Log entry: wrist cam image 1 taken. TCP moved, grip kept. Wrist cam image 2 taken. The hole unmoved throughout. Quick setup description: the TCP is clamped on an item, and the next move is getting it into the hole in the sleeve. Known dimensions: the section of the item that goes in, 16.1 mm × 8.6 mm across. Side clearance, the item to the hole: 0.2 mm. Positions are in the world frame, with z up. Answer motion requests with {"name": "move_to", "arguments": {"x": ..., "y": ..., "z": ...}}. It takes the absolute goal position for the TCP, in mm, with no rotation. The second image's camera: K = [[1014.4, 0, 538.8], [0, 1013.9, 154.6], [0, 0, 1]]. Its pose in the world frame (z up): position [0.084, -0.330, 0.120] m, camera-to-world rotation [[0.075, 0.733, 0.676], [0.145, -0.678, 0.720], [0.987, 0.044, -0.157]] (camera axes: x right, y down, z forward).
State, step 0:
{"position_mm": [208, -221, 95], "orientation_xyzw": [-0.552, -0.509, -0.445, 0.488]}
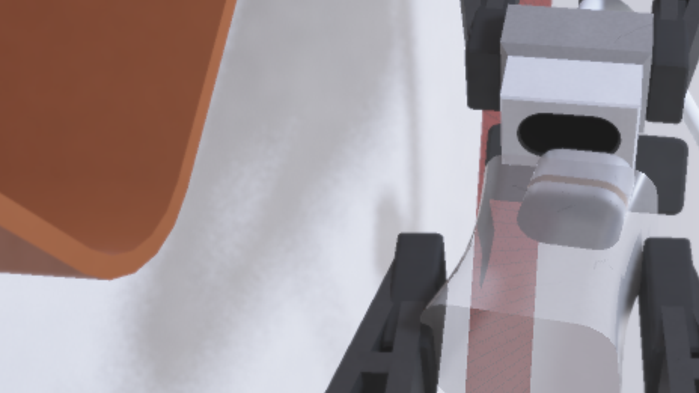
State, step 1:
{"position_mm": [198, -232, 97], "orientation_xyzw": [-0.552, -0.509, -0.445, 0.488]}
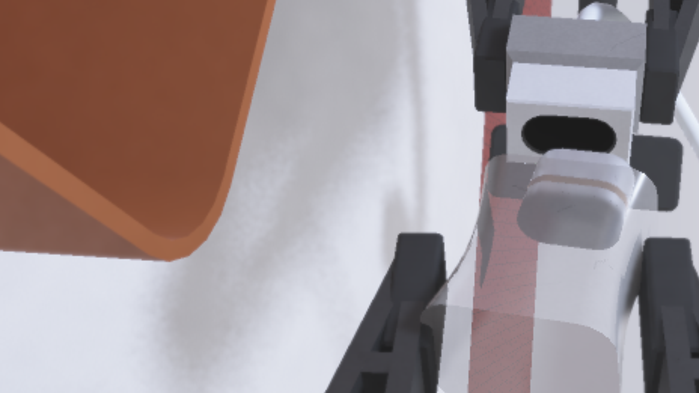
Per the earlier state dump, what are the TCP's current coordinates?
[198, -232, 97]
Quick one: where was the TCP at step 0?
[208, -221, 95]
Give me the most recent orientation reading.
[-0.552, -0.509, -0.445, 0.488]
